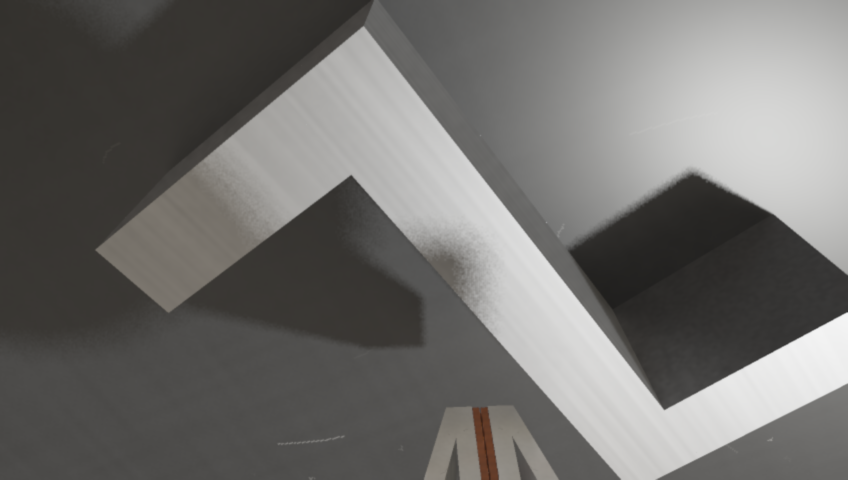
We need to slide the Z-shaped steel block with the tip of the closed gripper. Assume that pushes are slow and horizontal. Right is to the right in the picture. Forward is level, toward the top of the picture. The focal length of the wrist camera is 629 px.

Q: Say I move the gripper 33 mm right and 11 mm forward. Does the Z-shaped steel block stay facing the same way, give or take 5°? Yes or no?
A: No

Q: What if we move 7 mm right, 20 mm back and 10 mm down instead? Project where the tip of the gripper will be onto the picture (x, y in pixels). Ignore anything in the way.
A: [502, 467]

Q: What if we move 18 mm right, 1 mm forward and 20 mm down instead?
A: [554, 358]
